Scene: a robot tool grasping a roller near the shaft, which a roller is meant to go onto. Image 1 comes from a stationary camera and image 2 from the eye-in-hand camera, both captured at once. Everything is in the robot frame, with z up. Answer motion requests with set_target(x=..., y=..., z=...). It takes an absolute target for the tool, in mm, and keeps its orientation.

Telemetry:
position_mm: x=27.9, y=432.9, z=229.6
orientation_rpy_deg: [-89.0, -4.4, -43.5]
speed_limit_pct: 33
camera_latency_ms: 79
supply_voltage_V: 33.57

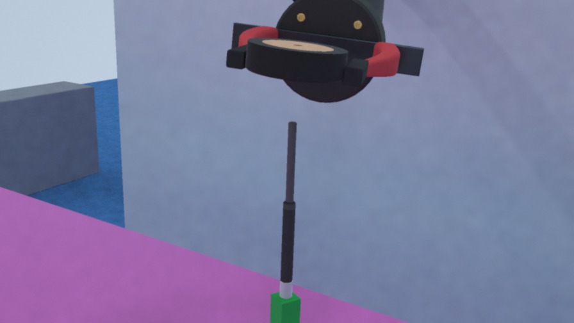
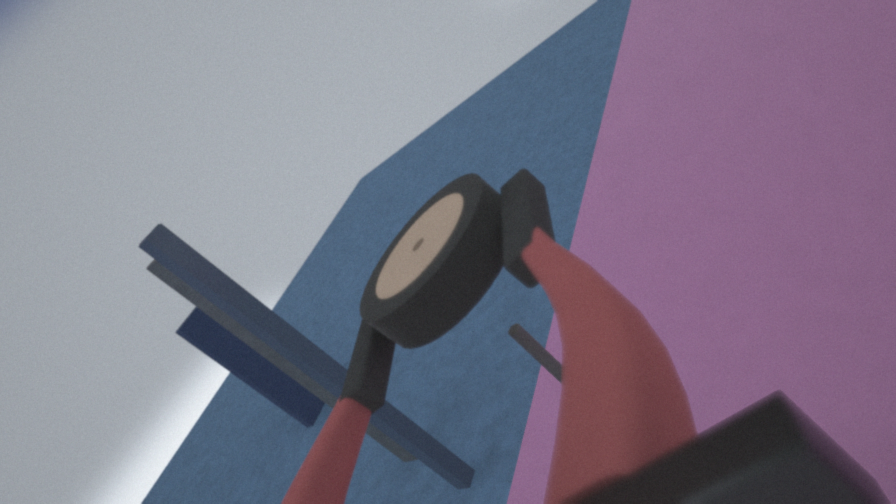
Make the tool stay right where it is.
set_target(x=27.9, y=432.9, z=229.6)
